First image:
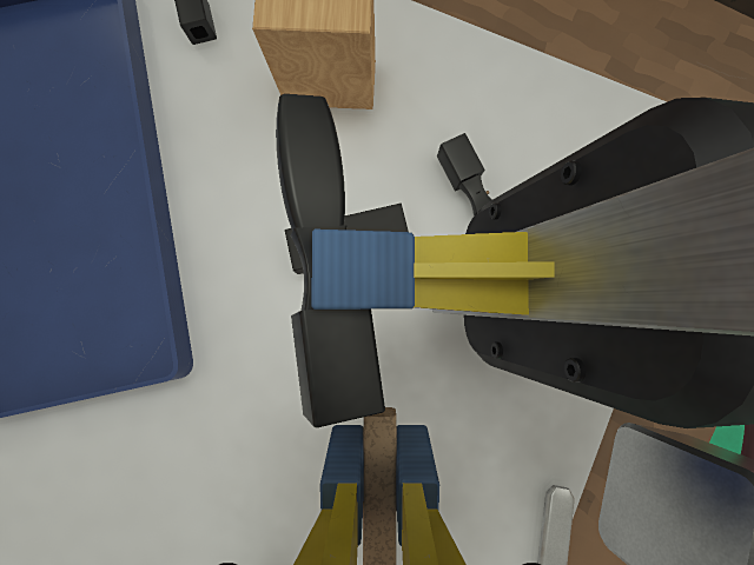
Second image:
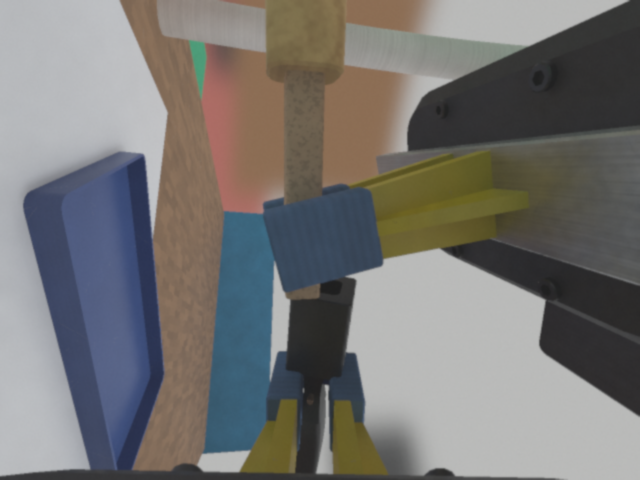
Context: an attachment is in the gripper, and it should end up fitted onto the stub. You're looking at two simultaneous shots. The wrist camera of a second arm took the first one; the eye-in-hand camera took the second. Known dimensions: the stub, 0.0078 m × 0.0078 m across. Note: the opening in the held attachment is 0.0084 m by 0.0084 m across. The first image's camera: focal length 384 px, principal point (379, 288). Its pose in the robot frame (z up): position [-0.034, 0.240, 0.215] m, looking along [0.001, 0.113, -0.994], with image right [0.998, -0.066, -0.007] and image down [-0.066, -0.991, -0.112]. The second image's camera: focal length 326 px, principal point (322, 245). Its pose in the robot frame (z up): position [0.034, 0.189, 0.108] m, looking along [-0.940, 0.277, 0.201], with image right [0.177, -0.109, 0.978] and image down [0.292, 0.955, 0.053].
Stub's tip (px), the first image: (379, 411)
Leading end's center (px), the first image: (342, 413)
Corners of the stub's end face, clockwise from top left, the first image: (364, 407), (395, 407), (396, 416), (363, 416)
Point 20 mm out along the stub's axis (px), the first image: (379, 329)
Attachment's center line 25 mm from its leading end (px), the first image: (328, 303)
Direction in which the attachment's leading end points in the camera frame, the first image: [0.14, 0.99, -0.09]
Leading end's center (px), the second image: (325, 285)
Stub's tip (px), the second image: (301, 292)
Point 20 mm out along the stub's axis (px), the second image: (300, 367)
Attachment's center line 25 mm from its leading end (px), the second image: (317, 361)
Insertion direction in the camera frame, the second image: [0.03, -0.97, -0.23]
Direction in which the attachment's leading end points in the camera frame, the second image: [0.10, -0.93, -0.35]
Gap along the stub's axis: 1.7 mm
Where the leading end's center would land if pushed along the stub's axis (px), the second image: (325, 279)
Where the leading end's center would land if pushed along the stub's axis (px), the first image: (342, 421)
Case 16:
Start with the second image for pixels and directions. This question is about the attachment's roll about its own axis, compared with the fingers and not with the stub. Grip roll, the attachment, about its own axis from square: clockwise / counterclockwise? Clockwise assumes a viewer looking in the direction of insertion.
Counterclockwise
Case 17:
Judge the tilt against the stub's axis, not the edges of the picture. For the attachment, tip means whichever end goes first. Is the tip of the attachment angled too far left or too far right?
Too far right
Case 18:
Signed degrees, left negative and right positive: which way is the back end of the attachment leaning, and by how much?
-4°
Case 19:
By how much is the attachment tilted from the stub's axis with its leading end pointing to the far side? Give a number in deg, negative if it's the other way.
-8
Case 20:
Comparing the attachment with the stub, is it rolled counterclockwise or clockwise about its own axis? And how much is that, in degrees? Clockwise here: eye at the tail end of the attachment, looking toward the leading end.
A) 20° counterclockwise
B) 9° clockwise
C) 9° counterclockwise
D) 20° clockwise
A
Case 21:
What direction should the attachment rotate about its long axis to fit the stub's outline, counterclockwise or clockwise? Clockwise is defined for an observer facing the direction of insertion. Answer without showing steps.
Clockwise
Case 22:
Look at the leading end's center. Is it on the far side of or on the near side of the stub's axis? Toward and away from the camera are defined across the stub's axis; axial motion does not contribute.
Far side
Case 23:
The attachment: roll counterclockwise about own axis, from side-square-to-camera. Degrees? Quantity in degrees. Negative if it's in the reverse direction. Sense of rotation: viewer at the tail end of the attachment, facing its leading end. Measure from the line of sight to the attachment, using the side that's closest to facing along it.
7
